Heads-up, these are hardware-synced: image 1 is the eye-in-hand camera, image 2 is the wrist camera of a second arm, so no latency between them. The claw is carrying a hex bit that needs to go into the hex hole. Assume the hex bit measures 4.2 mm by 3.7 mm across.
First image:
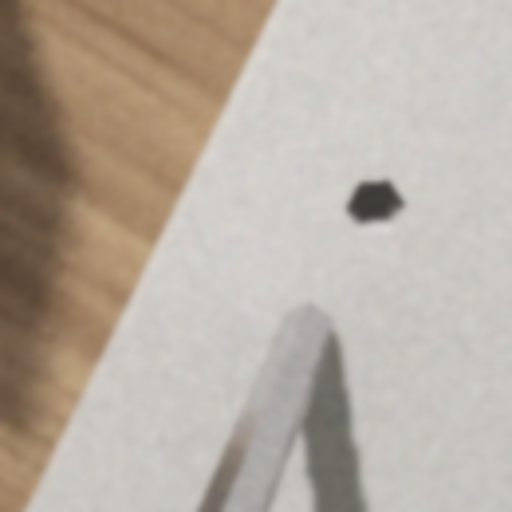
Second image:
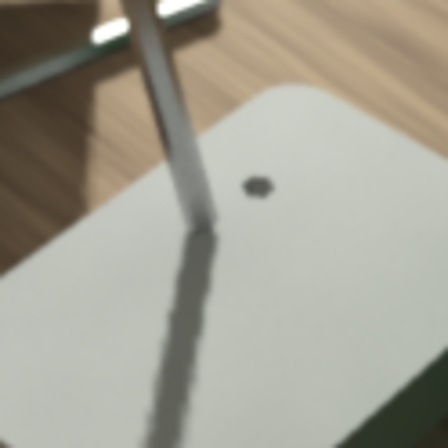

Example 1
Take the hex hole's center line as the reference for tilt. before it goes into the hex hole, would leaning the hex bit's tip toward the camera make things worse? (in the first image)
yes

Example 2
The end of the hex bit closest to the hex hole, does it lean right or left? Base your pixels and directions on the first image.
It leans right.

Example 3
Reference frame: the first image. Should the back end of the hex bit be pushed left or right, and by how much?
Right, 10.4°

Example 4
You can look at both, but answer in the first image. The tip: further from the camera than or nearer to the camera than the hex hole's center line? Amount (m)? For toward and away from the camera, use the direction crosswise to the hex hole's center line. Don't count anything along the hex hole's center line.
Further, 0.0087 m

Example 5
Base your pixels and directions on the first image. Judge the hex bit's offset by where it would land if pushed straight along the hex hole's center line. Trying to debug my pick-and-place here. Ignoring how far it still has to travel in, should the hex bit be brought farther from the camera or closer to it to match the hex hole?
Closer

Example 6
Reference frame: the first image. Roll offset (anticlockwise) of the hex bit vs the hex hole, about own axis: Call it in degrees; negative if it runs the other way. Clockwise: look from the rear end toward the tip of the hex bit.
23.5

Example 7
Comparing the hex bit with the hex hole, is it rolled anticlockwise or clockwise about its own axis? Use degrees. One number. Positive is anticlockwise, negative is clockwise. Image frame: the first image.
23.5

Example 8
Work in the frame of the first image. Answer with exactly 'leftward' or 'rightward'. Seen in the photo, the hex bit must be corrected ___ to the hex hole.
rightward

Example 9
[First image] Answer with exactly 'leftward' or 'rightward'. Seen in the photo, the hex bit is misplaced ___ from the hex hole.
leftward
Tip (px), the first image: [308, 325]
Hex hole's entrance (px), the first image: [375, 206]
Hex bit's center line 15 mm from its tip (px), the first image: [271, 418]
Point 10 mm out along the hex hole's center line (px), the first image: [382, 246]
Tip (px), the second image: [202, 224]
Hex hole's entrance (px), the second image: [258, 187]
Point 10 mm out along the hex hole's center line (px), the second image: [259, 128]
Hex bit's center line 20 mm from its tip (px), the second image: [169, 108]
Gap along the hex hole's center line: 0.0005 m
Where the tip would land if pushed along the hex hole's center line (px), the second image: [202, 227]
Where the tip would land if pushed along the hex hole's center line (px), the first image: [308, 323]

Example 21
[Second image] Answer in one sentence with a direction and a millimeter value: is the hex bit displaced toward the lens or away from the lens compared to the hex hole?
It is displaced 7.6 mm toward the lens.

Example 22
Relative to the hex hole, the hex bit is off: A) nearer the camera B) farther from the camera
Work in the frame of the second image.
A
